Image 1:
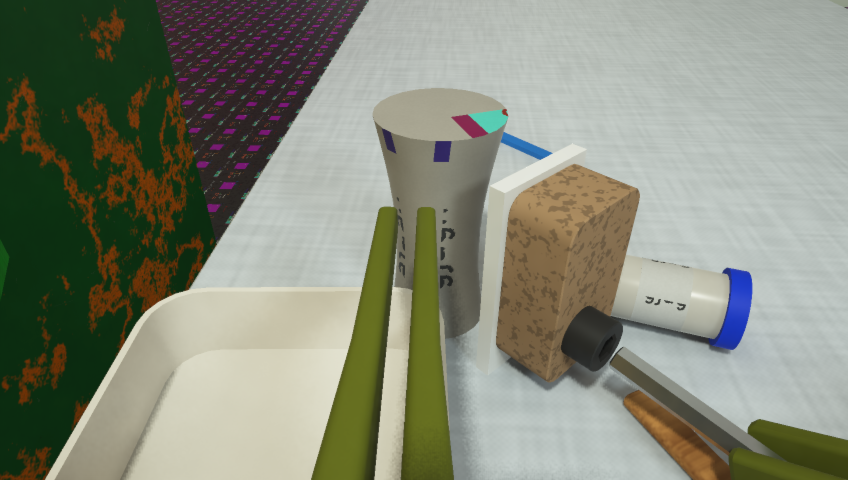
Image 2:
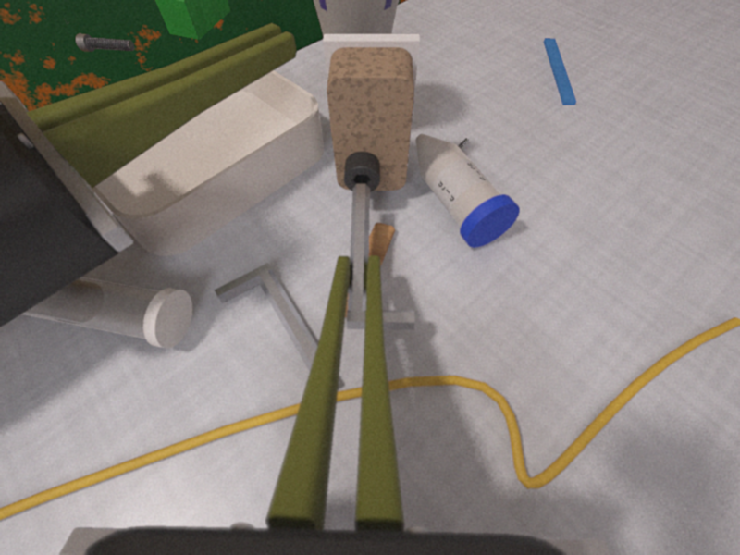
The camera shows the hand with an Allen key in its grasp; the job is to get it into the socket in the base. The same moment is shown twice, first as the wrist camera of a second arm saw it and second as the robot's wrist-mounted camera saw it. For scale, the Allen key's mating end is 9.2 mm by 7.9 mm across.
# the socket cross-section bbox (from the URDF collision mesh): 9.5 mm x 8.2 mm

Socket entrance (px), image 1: [607, 347]
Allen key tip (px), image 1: [615, 356]
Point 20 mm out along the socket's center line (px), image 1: [662, 381]
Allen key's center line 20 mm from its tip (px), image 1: [669, 395]
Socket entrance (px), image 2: [361, 181]
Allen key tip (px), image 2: [361, 187]
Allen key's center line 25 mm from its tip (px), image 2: [360, 228]
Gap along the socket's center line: 0.003 m
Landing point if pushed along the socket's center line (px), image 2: [361, 183]
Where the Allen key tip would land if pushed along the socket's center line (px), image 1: [606, 351]
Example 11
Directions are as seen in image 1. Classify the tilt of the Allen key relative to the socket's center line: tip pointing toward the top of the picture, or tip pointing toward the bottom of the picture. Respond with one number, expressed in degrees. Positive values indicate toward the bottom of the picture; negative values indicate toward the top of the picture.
-5
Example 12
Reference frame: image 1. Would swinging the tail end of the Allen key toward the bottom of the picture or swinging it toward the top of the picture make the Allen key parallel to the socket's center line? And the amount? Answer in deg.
Up, 5°
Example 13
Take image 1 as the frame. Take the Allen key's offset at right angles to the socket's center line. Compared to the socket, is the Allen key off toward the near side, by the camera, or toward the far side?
Toward the far side, 1 mm.
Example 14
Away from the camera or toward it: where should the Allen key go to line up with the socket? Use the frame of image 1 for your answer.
Toward it
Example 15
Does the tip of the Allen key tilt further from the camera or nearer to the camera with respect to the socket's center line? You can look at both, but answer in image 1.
Nearer
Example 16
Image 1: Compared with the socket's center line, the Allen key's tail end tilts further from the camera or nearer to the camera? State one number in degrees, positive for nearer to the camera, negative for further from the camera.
-5
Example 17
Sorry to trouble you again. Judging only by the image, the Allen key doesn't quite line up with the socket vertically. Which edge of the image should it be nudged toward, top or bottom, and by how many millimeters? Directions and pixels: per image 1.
Top, 1 mm
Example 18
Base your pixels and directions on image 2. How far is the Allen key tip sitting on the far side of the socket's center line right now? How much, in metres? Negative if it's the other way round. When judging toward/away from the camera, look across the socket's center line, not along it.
0.001
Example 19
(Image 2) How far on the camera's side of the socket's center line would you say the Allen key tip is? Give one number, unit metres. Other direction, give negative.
-0.001
